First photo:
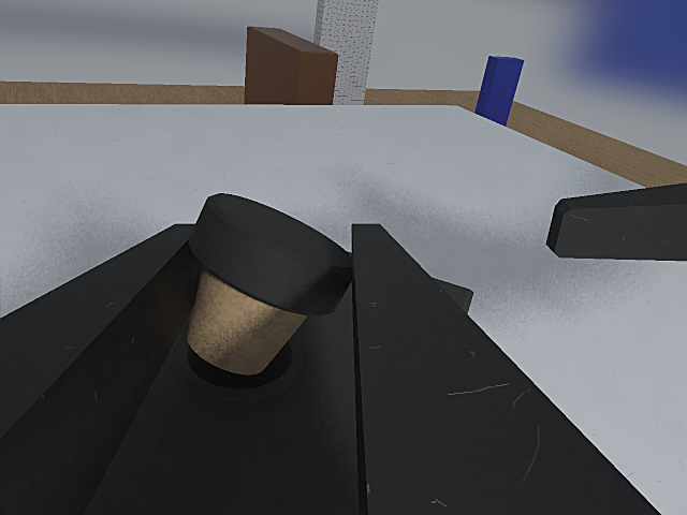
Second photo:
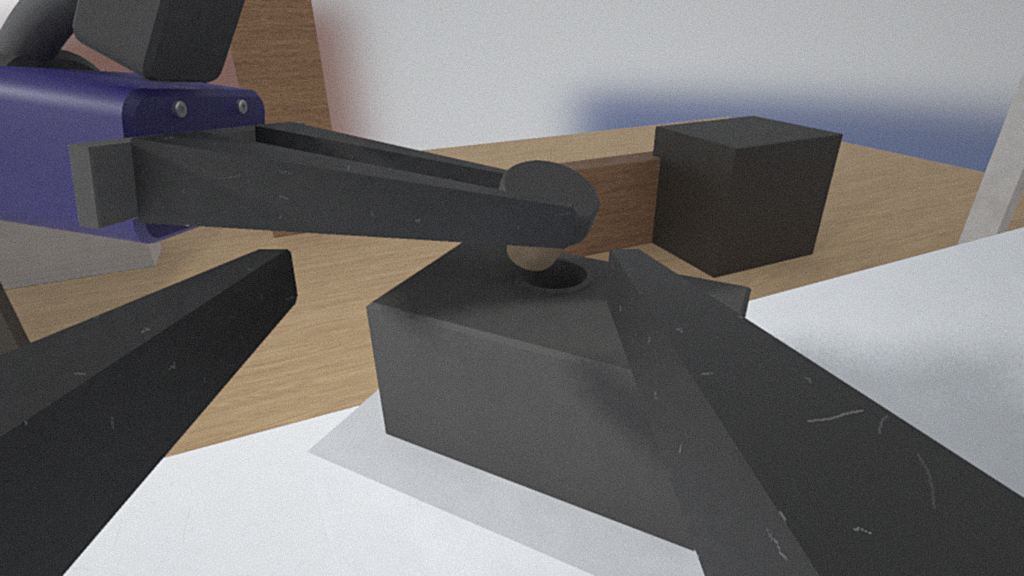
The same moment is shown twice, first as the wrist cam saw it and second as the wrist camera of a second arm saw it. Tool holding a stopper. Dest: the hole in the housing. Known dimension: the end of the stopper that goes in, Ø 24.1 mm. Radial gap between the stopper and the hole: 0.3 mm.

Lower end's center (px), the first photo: (227, 349)
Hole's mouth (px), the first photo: (240, 352)
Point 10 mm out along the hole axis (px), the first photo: (242, 318)
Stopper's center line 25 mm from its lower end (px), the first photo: (276, 248)
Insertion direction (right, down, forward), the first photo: [-0.13, 0.87, 0.48]
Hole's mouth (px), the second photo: (553, 273)
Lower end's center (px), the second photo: (530, 252)
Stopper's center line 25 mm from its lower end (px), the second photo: (547, 200)
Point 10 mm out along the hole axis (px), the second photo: (554, 248)
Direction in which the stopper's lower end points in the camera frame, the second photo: [-0.21, 0.65, 0.73]
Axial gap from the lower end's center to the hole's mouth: 8 mm
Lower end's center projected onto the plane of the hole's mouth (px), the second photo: (531, 271)
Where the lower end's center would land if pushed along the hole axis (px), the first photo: (226, 376)
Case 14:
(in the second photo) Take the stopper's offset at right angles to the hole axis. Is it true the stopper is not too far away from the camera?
No
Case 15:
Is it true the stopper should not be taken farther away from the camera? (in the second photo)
Yes
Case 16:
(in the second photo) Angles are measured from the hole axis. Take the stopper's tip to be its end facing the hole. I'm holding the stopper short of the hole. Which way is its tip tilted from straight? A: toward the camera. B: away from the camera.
B
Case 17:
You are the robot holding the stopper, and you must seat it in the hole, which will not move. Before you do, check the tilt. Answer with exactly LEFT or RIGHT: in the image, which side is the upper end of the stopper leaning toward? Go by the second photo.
RIGHT
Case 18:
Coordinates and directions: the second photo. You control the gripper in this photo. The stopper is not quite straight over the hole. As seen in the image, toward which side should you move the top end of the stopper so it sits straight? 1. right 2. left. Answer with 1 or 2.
2
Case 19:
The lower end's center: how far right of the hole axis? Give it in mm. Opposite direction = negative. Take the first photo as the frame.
-3
